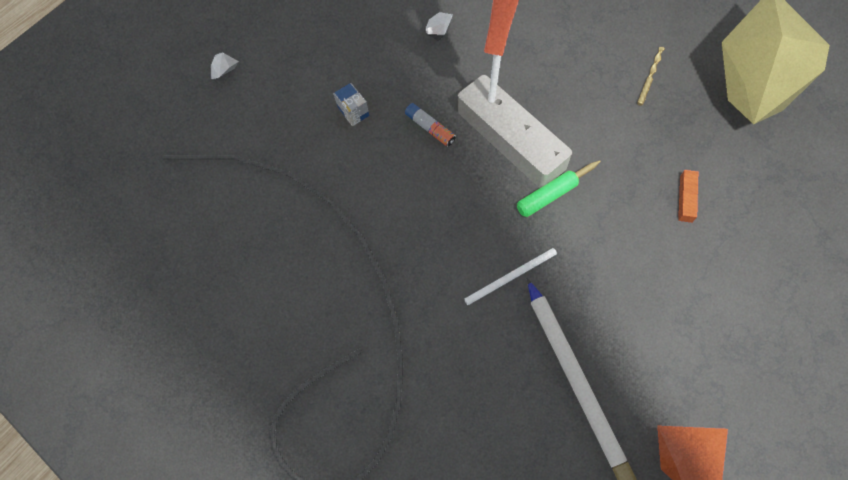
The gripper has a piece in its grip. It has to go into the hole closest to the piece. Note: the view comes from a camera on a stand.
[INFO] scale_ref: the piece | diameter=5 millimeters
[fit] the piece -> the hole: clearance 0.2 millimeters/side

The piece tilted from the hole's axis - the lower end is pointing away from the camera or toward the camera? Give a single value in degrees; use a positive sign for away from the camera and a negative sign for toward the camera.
0

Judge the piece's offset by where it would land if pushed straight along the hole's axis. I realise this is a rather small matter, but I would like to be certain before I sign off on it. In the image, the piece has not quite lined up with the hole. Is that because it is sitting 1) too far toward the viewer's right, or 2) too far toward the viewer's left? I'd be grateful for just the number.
2

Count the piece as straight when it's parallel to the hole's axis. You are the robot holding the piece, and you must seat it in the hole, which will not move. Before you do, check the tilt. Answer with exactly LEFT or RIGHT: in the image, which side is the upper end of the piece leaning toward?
RIGHT
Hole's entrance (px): (498, 101)
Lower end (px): (491, 99)
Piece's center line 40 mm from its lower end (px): (495, 65)
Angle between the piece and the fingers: 4°
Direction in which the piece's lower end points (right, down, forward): [0.01, 0.38, 0.93]
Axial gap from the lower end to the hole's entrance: 0.001 m
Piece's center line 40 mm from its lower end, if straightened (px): (494, 65)
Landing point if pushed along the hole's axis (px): (491, 100)
